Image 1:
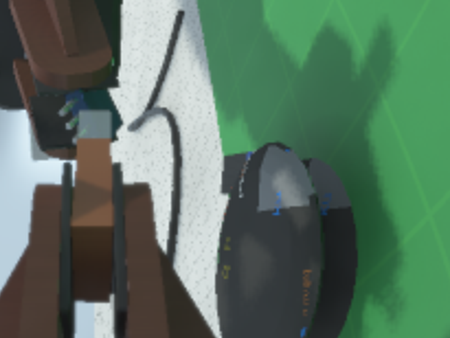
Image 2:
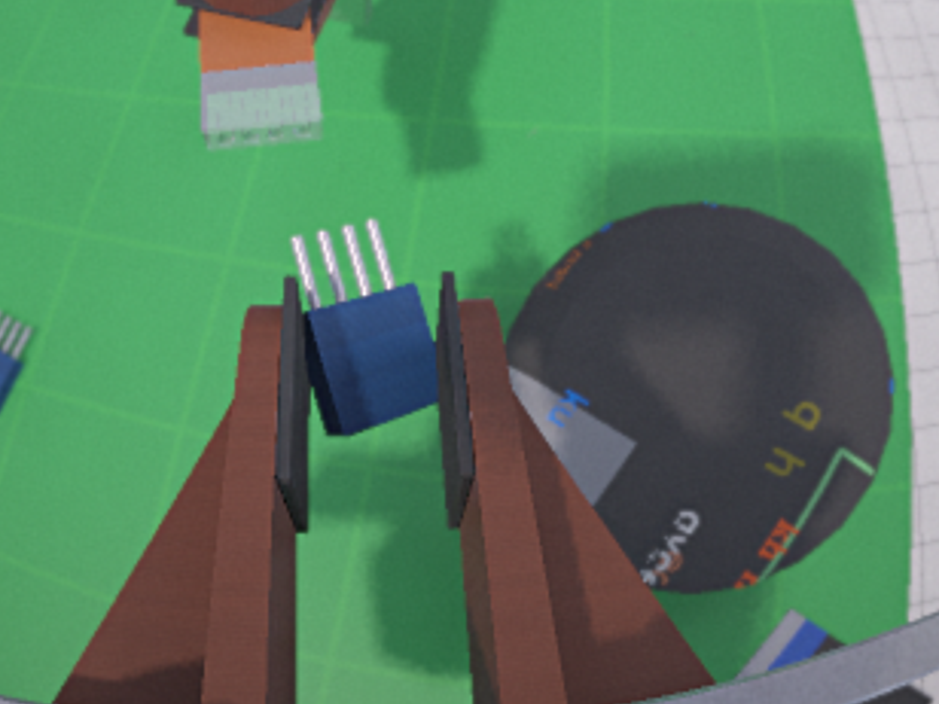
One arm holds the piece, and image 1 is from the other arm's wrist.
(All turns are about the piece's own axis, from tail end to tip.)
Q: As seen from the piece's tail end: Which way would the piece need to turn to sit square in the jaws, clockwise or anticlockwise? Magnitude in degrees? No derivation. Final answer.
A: anticlockwise, 31.8 deg
